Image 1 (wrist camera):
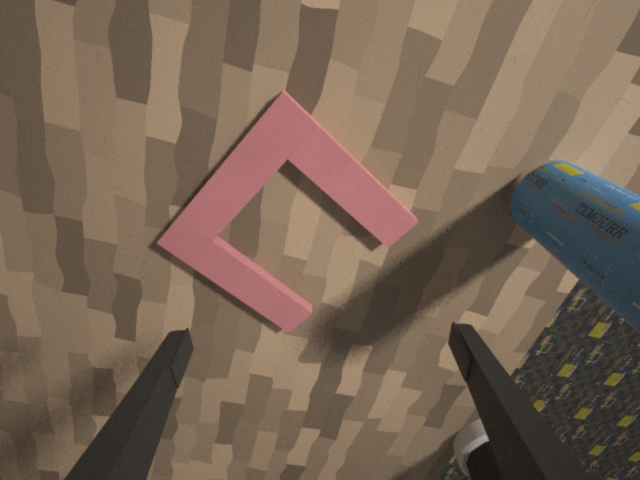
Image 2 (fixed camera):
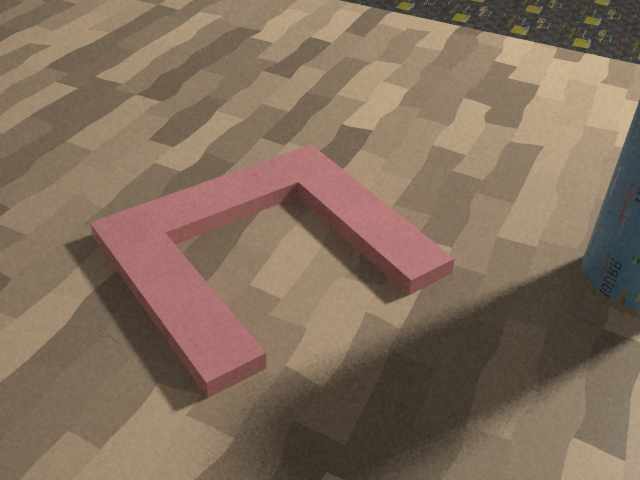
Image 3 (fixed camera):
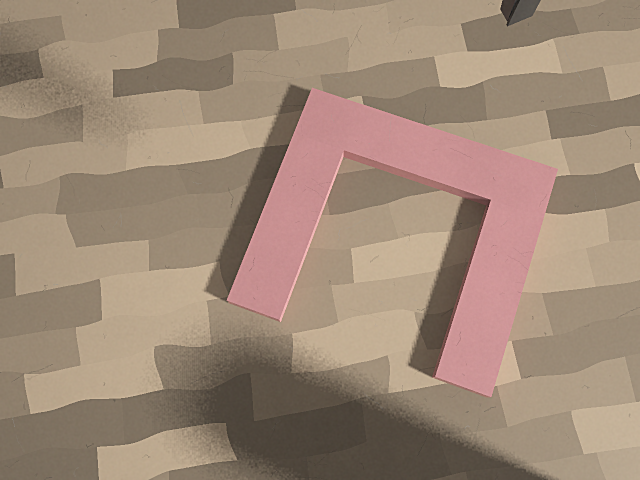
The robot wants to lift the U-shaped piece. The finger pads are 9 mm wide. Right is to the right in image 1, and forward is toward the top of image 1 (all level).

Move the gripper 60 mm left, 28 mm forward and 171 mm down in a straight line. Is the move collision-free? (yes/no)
no
